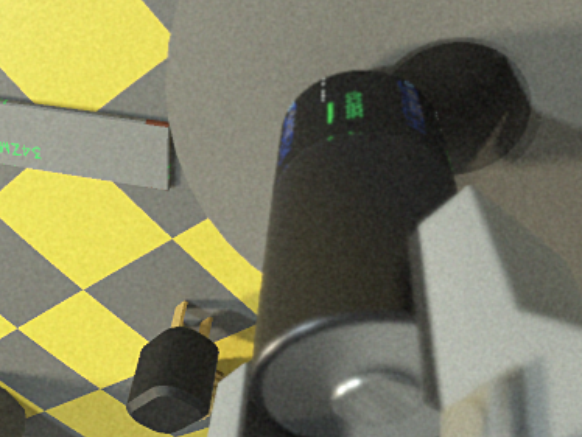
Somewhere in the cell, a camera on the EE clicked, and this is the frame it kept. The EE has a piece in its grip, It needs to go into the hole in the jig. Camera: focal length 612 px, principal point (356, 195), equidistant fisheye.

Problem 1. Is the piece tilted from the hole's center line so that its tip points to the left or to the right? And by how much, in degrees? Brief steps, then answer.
Tip at (361, 141)
50 mm back along its center line: (372, 332)
If it were straight, that would be at (366, 336)
The difference has a component of 7.5 px to the right
At about 6.98 px/mm, that's 7.5 / 6.98 = 1.1 mm
Its rear end leans asin(1.1 / 50) = 1° that way, so its tip points to the left
=> 1° left
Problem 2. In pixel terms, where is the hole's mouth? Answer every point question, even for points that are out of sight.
(457, 117)
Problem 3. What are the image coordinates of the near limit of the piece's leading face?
(346, 70)
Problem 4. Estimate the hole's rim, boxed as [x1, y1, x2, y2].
[379, 46, 533, 180]
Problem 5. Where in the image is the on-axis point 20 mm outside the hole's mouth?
(472, 172)
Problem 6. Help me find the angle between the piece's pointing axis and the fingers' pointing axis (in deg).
2
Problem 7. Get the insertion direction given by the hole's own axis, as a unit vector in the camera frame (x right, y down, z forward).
[-0.01, -0.62, 0.78]
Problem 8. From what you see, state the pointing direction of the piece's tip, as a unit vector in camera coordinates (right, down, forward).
[-0.03, -0.61, 0.79]
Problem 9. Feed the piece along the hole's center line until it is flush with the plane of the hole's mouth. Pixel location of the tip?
(360, 121)
